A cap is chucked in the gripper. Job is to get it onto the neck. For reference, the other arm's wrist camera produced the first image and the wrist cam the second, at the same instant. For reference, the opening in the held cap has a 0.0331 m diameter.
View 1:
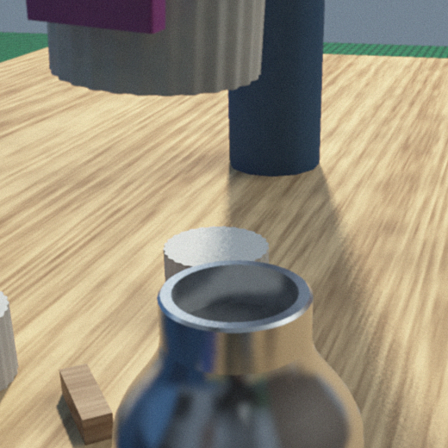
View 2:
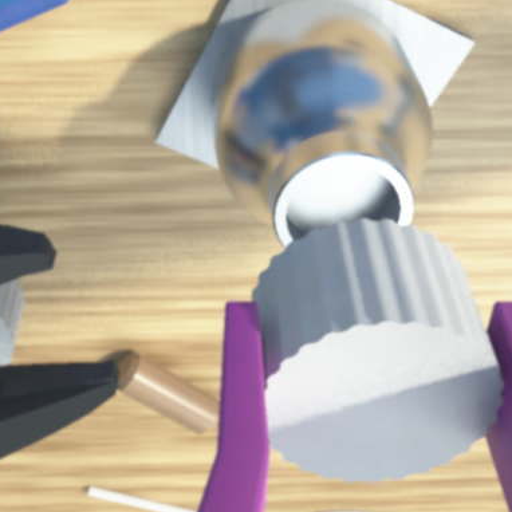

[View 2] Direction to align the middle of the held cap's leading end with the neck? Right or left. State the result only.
right

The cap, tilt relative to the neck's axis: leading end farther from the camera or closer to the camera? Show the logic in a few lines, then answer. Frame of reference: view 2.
Leading end at (357, 303)
20 mm back along its center line: (376, 389)
If it were straight, that would be at (378, 383)
The difference has a component of 5.9 px farther from the camera
At about 4.46 px/mm, that's 5.9 / 4.46 = 1.3 mm
Its back end leans asin(1.3 / 20) = 4° that way, so its leading end points closer to the camera
So: closer

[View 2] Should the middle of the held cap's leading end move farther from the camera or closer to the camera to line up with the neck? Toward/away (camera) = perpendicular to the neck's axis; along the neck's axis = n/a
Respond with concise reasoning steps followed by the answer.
View 2: leading end at (357, 303), neck at (343, 214)
View 1: leading end at (155, 68), neck at (234, 291)
Let g be the gap along the axis, d the offset away from view 2's camera, and s the offset to the right in view 2
s ≈ -1.8 mm
In view 2 it looks 15.8 mm out along the axis: 0.58 g + 0.82 d + 0.01 s = 15.8
In view 1 it looks 41.2 mm out along the axis: 0.89 g - 0.02 d + 0.45 s = 41.2
Solving: g = 46.9 mm, d = -13.9 mm
So: farther

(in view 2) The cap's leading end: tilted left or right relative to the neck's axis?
right
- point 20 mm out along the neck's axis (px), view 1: (233, 201)
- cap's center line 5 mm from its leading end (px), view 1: (156, 40)
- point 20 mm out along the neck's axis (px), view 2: (358, 267)
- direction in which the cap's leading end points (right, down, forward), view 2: [-0.01, -0.62, 0.79]
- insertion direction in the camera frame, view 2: [-0.03, -0.56, 0.83]
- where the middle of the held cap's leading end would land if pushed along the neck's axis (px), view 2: (322, 167)
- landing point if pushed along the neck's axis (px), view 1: (168, 295)

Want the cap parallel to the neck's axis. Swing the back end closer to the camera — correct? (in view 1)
no

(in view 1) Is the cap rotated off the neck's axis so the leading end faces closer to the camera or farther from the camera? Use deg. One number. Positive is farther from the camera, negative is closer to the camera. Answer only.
2
